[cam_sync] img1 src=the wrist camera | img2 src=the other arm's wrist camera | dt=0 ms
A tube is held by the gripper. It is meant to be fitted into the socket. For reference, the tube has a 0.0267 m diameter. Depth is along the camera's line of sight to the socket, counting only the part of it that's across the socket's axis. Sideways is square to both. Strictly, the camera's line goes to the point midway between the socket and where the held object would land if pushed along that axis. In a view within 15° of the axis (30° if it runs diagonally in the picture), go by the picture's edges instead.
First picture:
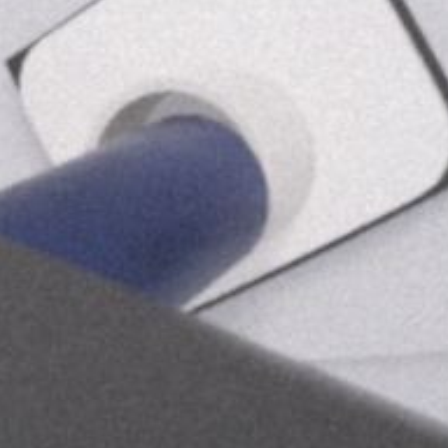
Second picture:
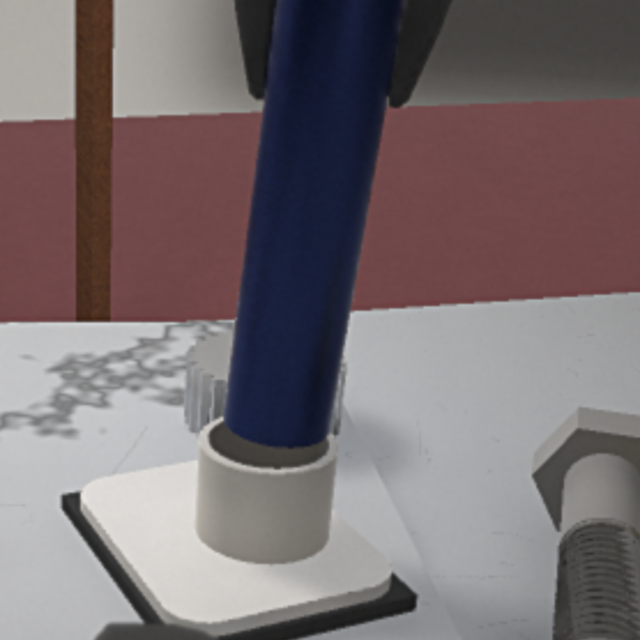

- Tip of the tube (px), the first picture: [191, 195]
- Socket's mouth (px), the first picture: [172, 180]
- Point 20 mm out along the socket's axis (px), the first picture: [119, 202]
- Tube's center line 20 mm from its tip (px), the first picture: [138, 227]
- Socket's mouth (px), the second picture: [268, 440]
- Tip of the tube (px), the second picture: [276, 422]
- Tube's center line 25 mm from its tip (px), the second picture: [290, 330]
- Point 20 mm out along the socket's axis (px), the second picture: [273, 366]
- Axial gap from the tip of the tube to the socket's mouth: 2.8 mm
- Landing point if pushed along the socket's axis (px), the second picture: [275, 432]
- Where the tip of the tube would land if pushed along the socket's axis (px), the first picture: [198, 192]

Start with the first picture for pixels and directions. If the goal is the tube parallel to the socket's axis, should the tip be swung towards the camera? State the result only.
No

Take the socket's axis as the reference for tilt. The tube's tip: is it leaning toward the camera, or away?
toward

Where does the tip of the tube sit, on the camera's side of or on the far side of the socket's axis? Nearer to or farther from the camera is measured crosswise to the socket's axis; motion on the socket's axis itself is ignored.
Camera's side

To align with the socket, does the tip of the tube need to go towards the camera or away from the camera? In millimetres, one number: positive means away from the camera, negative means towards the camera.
3.5

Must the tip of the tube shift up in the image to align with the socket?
Yes

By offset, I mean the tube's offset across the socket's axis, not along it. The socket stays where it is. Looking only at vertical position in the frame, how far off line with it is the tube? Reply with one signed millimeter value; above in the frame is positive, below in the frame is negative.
-3.5 mm

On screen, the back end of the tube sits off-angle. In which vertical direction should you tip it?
Up

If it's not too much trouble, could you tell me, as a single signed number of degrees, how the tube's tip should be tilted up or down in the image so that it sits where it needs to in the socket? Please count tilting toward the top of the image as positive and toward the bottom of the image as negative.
-3.1°
